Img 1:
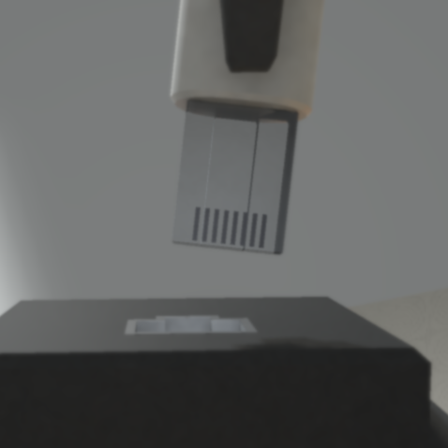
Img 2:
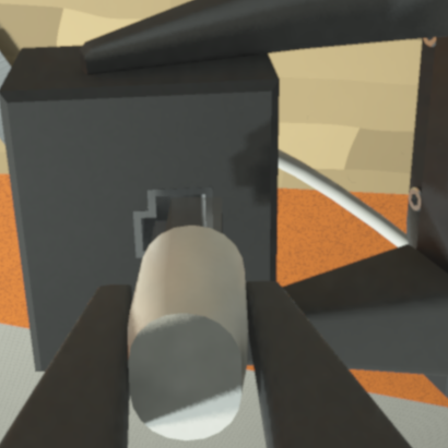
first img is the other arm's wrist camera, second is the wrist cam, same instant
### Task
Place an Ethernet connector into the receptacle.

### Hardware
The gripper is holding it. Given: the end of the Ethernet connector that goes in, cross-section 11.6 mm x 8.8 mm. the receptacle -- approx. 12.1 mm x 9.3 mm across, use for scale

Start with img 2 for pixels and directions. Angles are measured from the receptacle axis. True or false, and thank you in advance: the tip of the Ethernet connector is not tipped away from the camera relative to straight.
False
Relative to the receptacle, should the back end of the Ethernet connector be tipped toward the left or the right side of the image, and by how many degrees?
Toward the right side, 4 degrees
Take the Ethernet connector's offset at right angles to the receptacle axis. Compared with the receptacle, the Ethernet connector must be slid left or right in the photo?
Left
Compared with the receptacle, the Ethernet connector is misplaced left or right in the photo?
Right
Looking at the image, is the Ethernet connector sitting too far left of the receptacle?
No
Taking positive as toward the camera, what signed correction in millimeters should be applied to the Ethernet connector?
-3.7 mm
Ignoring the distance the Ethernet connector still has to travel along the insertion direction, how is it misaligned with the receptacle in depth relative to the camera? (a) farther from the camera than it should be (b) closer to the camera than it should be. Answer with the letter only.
b
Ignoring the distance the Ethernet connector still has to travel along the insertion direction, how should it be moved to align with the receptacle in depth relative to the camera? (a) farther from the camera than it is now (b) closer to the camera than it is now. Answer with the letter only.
a
